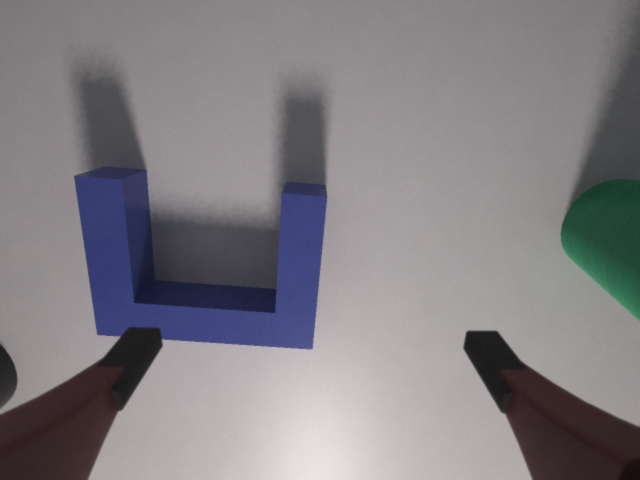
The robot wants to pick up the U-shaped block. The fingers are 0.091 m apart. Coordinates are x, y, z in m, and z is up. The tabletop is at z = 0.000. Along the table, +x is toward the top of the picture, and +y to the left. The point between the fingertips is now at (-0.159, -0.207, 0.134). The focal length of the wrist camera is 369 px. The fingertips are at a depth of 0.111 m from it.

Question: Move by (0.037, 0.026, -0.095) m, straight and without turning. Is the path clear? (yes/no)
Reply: yes

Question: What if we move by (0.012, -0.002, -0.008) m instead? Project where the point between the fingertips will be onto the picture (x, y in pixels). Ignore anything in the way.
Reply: (318, 289)

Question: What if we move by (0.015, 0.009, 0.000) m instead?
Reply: (280, 295)

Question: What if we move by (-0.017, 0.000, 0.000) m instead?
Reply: (314, 384)

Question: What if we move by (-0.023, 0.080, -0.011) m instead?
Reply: (85, 375)
